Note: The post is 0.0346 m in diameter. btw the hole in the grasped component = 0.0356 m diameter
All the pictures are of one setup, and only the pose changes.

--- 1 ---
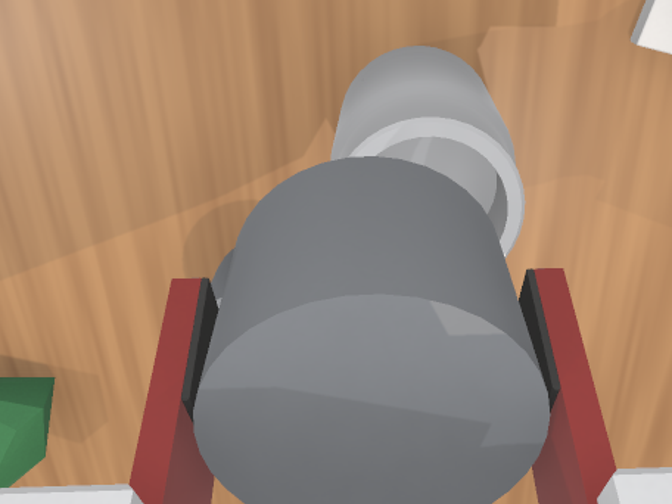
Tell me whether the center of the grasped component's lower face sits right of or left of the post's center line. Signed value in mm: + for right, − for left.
-9.9
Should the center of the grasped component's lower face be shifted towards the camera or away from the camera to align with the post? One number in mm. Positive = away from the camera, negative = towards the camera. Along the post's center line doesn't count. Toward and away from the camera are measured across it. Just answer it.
-0.2
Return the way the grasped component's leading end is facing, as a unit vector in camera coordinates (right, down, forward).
[-0.03, -0.59, 0.81]

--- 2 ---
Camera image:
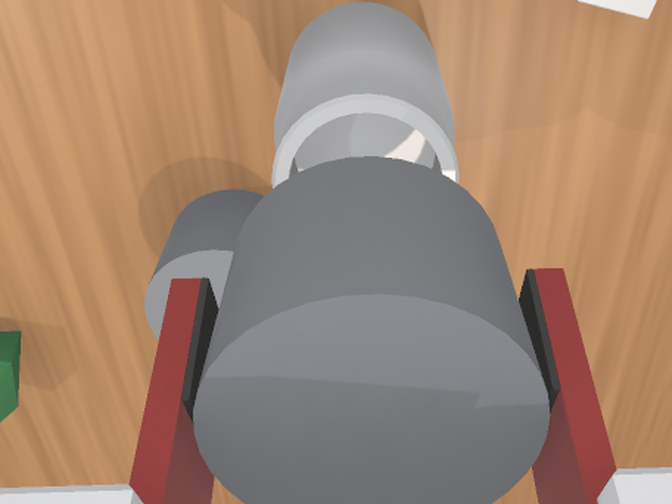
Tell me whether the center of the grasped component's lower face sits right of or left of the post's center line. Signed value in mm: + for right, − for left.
0.0
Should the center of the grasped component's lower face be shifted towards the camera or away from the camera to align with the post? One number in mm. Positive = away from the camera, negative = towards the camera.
0.1
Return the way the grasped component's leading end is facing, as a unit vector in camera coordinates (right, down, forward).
[-0.02, -0.59, 0.81]

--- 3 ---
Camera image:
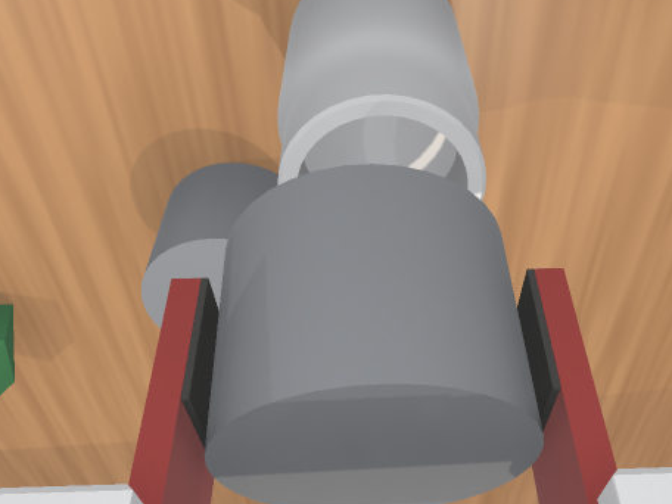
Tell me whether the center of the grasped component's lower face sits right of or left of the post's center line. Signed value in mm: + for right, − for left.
-3.1
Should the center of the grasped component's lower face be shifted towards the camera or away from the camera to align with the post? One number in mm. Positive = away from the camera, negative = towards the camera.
0.3
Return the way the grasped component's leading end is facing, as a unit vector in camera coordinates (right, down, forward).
[-0.05, -0.81, 0.59]

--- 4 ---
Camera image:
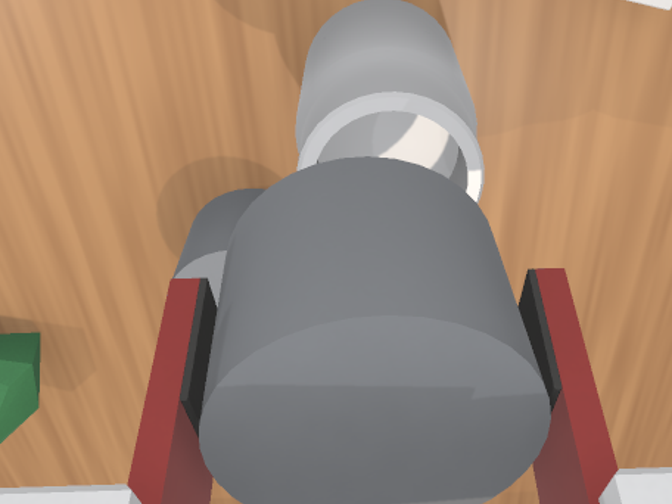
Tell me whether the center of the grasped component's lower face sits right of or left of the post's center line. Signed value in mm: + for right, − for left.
-5.5
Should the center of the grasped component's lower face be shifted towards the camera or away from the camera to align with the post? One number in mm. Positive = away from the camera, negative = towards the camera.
0.8
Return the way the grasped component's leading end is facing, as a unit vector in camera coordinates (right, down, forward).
[-0.07, -0.65, 0.76]

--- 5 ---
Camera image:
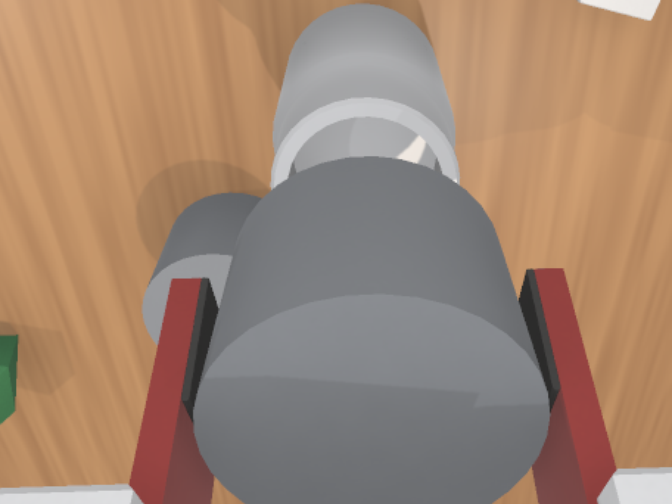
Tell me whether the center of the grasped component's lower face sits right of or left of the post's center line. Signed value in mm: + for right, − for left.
0.0
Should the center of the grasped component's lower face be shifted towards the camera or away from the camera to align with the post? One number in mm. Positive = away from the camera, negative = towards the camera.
0.0
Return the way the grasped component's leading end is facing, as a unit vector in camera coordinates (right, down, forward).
[-0.03, -0.59, 0.81]

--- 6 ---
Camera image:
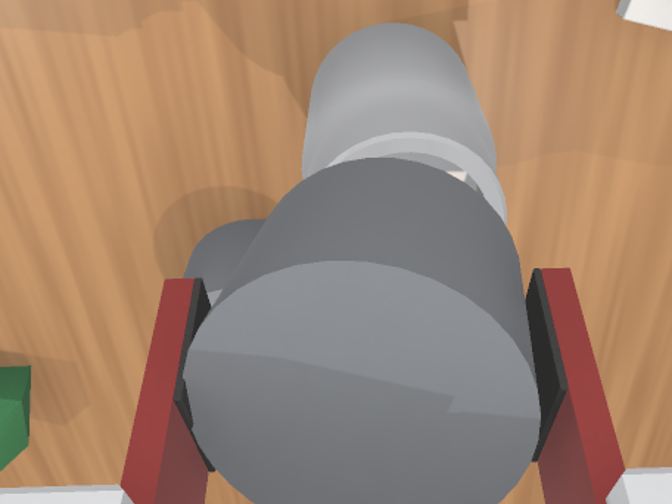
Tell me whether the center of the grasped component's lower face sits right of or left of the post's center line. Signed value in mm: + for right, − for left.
-4.0
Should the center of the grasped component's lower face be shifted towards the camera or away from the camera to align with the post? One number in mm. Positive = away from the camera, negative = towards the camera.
0.4
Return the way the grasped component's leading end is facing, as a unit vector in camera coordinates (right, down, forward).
[0.12, -0.49, 0.86]
